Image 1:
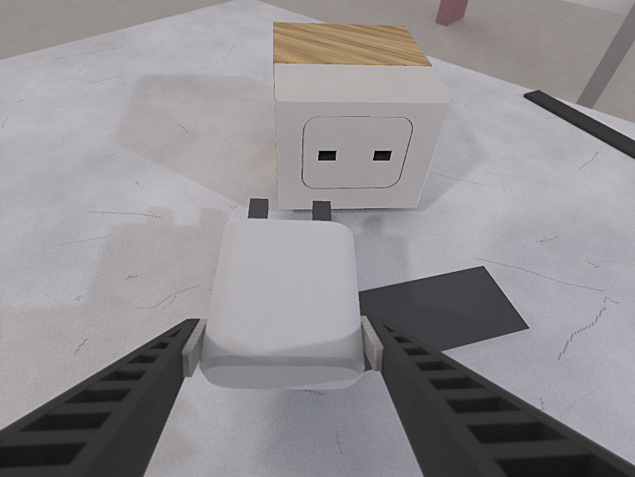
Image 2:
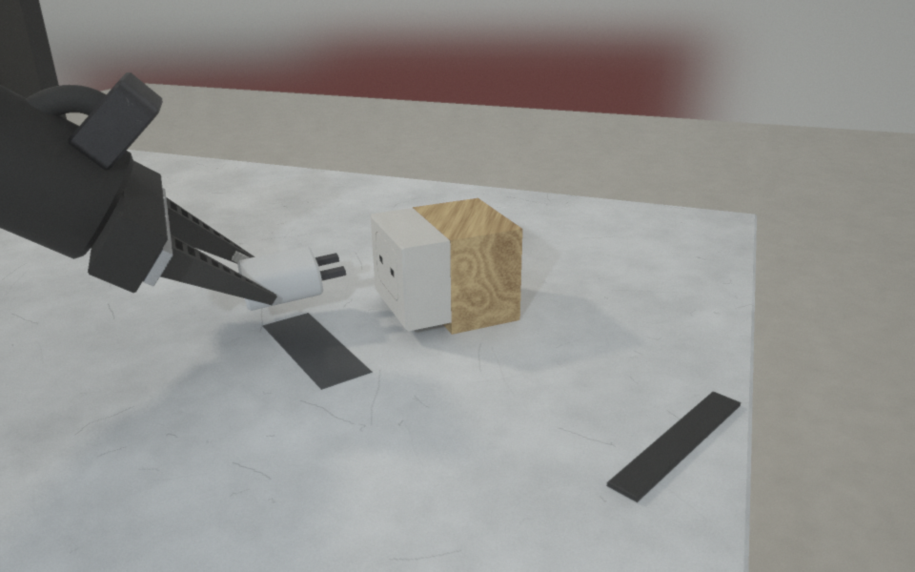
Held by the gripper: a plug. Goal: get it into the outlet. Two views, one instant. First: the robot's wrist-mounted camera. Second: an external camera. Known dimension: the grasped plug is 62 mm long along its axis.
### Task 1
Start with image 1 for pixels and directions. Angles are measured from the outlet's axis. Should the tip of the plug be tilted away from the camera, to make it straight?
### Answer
Yes
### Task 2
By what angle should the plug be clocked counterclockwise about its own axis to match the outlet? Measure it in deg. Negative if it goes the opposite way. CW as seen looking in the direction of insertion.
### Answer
1
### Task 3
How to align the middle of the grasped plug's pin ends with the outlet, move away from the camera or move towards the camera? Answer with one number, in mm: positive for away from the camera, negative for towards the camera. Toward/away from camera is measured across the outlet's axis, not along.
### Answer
-0.2
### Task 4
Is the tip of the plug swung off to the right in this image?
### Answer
Yes.
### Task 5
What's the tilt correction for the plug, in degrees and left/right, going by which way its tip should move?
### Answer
5° left
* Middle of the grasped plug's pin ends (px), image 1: (290, 202)
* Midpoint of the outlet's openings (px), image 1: (354, 155)
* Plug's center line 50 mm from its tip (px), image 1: (284, 334)
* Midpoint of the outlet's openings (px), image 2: (386, 265)
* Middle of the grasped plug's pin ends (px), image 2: (341, 263)
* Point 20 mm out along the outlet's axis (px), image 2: (354, 271)
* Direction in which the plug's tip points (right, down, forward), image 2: [0.94, -0.23, 0.25]
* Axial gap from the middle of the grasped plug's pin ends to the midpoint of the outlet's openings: 21.5 mm
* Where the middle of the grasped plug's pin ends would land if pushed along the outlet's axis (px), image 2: (374, 258)
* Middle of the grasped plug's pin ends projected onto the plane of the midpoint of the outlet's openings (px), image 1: (288, 166)
